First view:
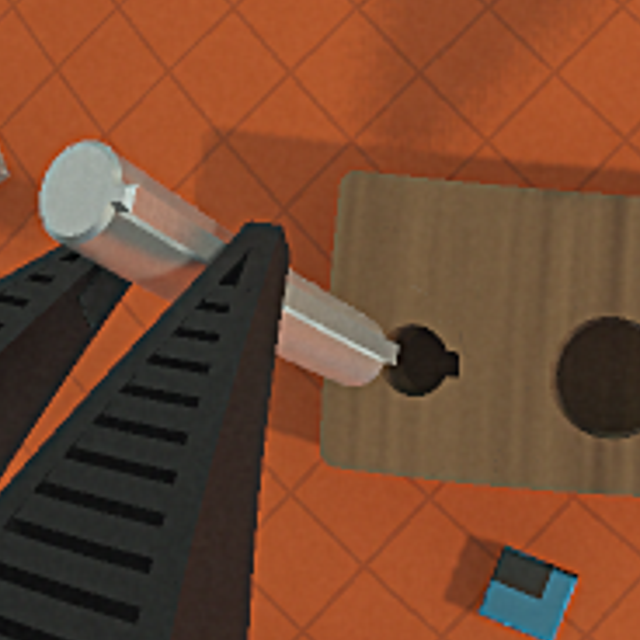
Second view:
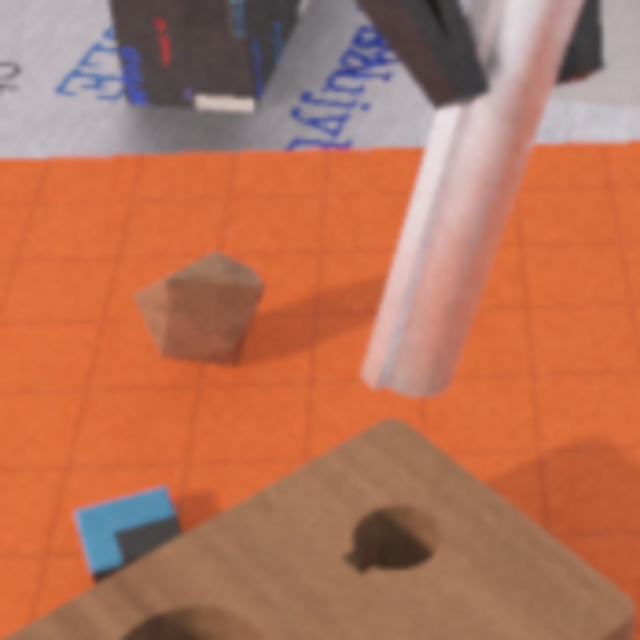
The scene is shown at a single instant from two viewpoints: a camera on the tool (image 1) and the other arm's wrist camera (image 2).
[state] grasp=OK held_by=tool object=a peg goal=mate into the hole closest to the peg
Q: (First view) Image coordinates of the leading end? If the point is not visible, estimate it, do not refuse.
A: [355, 351]
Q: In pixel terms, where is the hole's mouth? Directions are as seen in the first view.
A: [413, 360]
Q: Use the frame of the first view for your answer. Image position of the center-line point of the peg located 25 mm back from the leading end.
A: [284, 313]
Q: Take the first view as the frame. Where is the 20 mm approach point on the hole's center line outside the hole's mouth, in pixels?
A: [392, 358]
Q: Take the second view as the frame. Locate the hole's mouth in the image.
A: [397, 537]
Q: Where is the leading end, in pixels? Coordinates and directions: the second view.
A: [410, 372]
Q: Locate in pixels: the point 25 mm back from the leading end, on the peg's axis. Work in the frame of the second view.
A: [454, 232]
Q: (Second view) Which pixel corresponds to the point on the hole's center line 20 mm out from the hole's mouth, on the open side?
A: [390, 442]
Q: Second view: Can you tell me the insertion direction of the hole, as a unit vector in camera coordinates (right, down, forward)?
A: [0.00, 0.77, 0.64]
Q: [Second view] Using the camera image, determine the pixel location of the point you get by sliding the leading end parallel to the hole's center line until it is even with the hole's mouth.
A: [419, 526]
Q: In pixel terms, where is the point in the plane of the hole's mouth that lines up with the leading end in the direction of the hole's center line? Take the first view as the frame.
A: [393, 355]
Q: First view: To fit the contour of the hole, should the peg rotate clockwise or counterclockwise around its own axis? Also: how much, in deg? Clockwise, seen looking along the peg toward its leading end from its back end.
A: 1 degree counterclockwise
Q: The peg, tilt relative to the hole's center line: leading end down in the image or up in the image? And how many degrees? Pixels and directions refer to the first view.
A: 10 degrees down
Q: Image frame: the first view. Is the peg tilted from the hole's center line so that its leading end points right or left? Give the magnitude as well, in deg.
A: 13 degrees right
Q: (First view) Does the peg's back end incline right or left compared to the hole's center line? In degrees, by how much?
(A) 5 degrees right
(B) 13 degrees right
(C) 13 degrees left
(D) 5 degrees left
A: C
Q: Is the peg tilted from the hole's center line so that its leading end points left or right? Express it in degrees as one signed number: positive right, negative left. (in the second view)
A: -16
